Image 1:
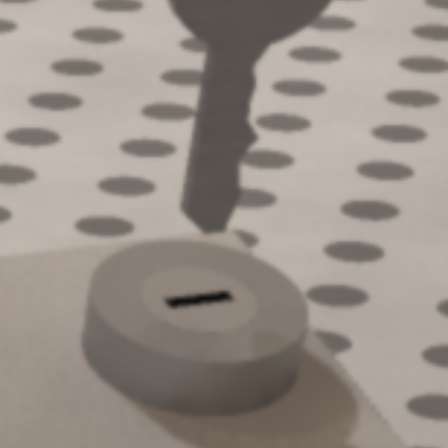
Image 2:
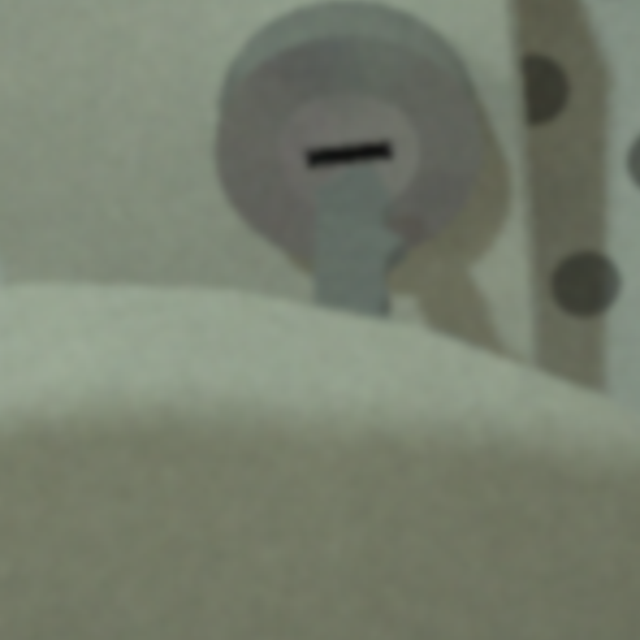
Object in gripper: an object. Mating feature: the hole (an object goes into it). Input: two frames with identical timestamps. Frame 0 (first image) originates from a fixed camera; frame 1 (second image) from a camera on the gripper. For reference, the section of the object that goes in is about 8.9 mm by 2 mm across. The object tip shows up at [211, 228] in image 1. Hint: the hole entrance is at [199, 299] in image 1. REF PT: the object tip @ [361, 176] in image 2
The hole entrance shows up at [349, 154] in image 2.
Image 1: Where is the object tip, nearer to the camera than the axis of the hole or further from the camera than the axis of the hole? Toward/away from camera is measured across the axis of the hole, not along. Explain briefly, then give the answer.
Image 1: tip at [211, 228], hole at [199, 299]
Image 2: tip at [361, 176], hole at [349, 154]
Let g be the gap along the axis, d the offset away from image 1's camera, and s the offset to the right in image 1
s ≈ 0.0 mm
In image 1 it looks 9.1 mm out along the axis: 0.84 g + 0.54 d = 9.1
In image 2 it looks 2.2 mm out along the axis: 0.51 g - 0.79 d + 0.35 s = 2.2
Solving: g = 8.9 mm, d = 3.0 mm
Final answer: Further
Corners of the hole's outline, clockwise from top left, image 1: [163, 299], [227, 290], [235, 300], [170, 308]
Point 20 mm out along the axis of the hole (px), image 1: [222, 166]
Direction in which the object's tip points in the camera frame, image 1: [-0.09, 0.83, 0.54]
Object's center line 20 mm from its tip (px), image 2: [364, 292]
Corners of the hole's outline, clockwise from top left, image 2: [304, 149], [391, 140], [393, 158], [307, 168]
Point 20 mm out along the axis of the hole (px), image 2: [351, 261]
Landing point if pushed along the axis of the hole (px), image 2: [360, 131]
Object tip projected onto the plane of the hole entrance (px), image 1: [201, 287]
